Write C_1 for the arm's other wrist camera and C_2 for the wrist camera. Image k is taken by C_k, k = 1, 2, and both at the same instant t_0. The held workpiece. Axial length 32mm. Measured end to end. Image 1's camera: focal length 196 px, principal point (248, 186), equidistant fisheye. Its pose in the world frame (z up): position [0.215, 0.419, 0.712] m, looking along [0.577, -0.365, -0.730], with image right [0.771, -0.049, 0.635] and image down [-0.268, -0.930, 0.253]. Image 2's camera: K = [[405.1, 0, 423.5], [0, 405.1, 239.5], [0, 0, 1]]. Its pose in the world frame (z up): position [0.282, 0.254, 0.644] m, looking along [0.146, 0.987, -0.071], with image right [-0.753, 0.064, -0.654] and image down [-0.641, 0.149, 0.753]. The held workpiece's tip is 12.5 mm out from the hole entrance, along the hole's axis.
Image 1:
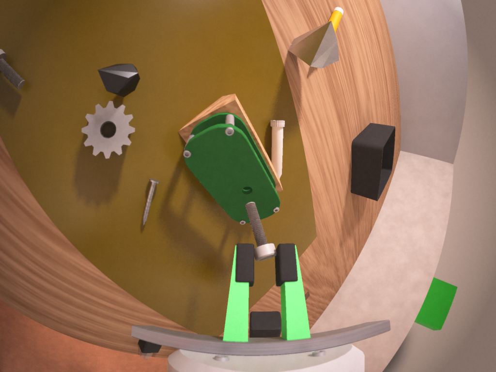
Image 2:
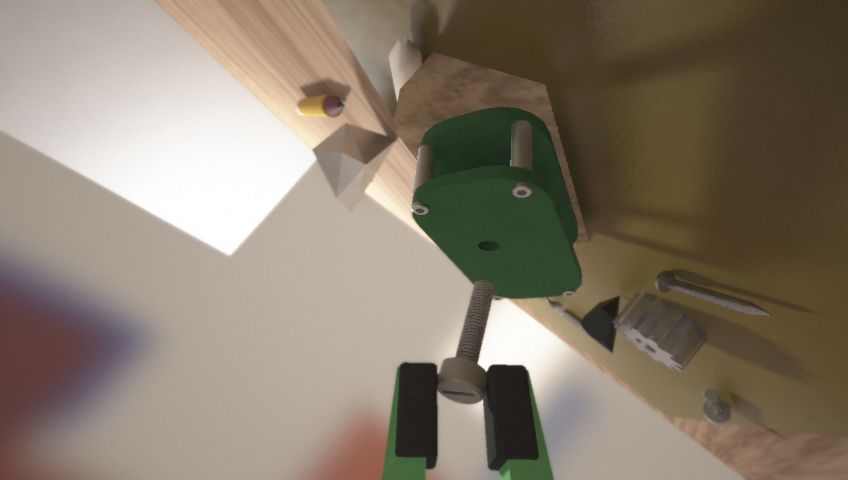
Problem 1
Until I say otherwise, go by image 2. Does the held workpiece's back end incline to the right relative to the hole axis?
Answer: No

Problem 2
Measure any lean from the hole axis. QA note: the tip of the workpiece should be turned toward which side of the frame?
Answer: Left

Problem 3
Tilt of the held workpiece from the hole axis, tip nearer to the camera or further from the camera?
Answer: Further
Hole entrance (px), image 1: (247, 190)
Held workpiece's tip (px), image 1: (250, 204)
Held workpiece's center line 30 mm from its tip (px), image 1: (265, 254)
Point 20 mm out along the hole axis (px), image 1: (249, 215)
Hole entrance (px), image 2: (488, 246)
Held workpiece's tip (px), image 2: (484, 286)
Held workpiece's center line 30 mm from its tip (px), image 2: (460, 386)
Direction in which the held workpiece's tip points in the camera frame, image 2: [0.29, -0.69, 0.67]
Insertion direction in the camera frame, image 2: [0.10, -0.88, 0.46]
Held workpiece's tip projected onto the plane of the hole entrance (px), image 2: (485, 246)
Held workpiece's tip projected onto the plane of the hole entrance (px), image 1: (248, 189)

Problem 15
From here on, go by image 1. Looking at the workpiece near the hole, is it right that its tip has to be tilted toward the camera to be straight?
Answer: No

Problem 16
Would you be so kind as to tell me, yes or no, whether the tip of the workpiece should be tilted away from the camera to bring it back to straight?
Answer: Yes

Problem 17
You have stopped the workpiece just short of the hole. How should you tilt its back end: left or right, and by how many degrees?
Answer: Left, 9.7°

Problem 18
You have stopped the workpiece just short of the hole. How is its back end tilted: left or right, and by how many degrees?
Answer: Right, 9.7°

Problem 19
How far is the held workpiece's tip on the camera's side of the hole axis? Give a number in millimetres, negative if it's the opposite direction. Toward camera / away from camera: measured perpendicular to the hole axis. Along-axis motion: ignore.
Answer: 0.4
